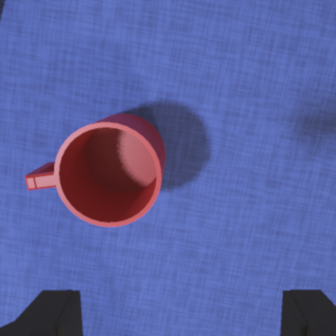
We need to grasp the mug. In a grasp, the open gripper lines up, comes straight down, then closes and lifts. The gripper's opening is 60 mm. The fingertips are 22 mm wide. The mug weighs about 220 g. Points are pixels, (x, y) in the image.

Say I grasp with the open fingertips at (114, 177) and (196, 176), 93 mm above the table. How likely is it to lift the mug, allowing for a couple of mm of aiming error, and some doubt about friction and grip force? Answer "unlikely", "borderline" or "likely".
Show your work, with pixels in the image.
Way in: clear.
Between the pads: nothing. They close 4 mm short of it.
Answer: unlikely
